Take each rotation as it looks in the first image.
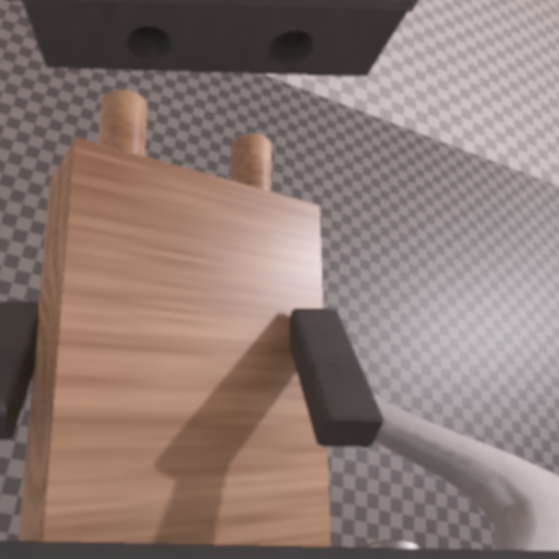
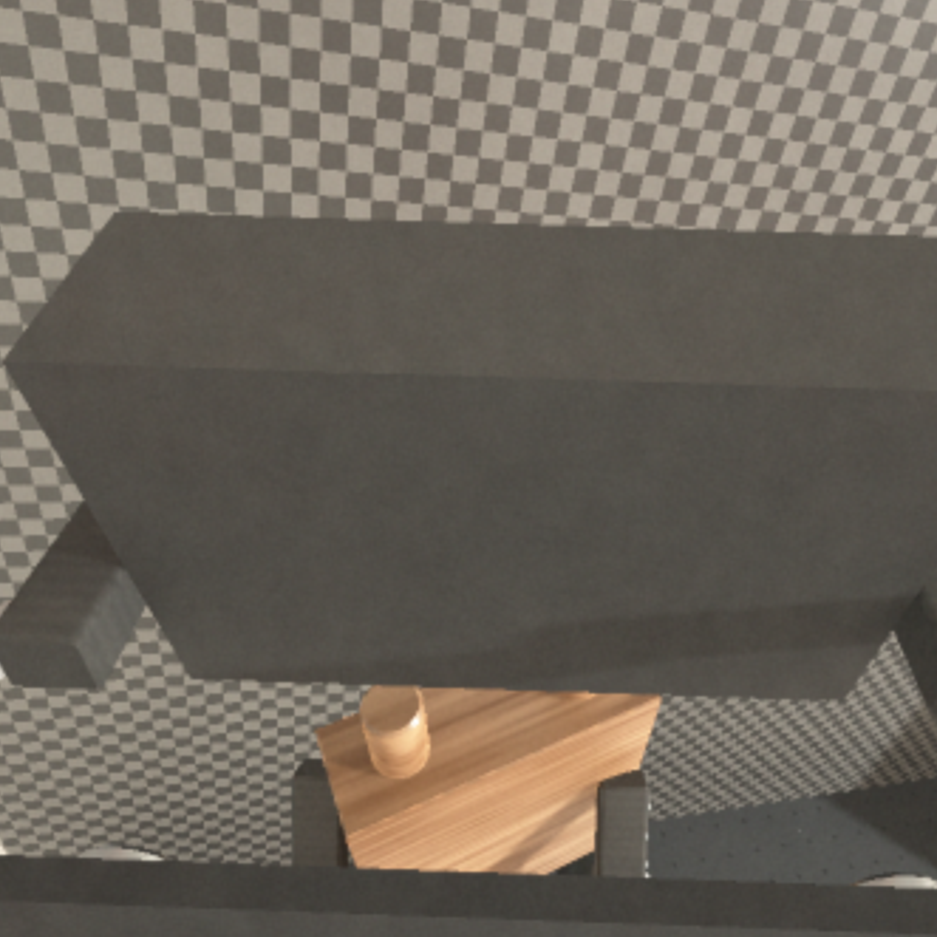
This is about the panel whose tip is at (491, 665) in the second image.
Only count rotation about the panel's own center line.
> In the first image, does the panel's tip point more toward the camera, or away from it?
away
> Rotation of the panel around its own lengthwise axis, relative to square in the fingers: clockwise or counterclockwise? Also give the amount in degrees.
26.4 deg clockwise
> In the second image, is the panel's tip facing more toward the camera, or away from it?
toward
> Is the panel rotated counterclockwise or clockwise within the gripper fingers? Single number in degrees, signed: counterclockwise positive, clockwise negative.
-26.4
